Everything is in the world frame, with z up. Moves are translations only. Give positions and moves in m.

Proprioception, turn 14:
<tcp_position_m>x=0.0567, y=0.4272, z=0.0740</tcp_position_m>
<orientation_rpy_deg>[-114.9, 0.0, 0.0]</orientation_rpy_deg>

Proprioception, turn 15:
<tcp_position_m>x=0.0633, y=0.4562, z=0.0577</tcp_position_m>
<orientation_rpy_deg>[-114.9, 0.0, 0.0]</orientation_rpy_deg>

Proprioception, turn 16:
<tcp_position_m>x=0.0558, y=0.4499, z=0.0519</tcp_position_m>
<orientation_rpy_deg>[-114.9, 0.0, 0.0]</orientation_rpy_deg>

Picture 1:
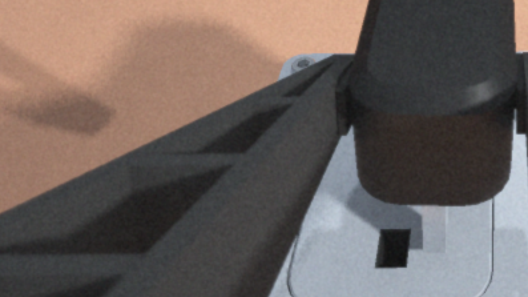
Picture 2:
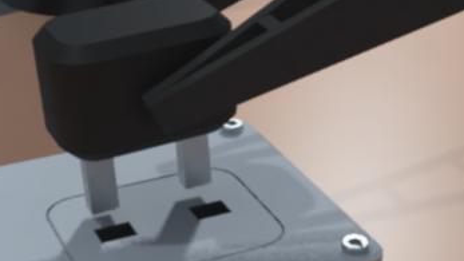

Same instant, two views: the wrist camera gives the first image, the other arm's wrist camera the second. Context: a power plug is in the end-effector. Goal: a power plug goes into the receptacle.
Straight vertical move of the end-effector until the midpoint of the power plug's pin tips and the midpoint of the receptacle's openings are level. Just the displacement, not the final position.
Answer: x=0.0000, y=0.0000, z=-0.0020
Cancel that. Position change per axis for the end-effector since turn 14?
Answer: x=-0.0009, y=0.0227, z=-0.0221
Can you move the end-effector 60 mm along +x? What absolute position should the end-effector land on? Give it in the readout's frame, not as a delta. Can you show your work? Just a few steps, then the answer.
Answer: Now at x=0.0558, y=0.4499, z=0.0519
Move by x=0.0600, y=0.0000, z=0.0000
x: 0.0558 + 0.0600 = 0.1158
y: 0.4499 + 0.0000 = 0.4499
z: 0.0519 + 0.0000 = 0.0519
=> x=0.1158, y=0.4499, z=0.0519
